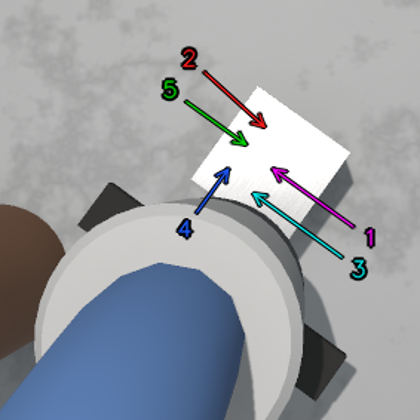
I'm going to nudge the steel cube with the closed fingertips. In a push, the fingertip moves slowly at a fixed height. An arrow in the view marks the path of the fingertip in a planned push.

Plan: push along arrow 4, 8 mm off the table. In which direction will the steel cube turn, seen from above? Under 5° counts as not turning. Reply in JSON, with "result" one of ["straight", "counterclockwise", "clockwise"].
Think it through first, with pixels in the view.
The push goes from (196, 212) to (227, 169).
In the view, it goes mostly up.
The center of mass is at (273, 166).
The push's line passes left of the center of mass.
Pushing up, left of the center of mass, turns it clockwise.
Answer: {"result": "clockwise"}
